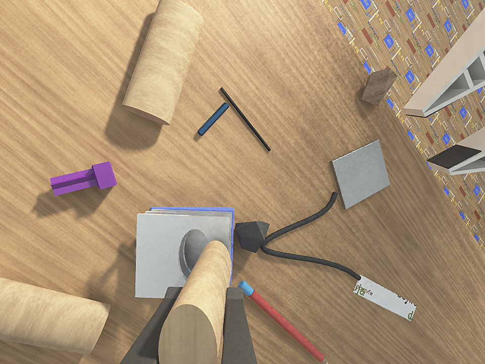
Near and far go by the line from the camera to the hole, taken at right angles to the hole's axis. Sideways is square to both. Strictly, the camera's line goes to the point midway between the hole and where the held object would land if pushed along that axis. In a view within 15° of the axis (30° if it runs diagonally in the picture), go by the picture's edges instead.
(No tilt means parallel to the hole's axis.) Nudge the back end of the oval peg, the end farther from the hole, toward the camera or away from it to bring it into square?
Toward the camera

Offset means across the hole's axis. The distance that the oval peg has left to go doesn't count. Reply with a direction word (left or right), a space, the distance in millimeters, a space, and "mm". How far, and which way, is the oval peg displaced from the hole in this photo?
right 16 mm
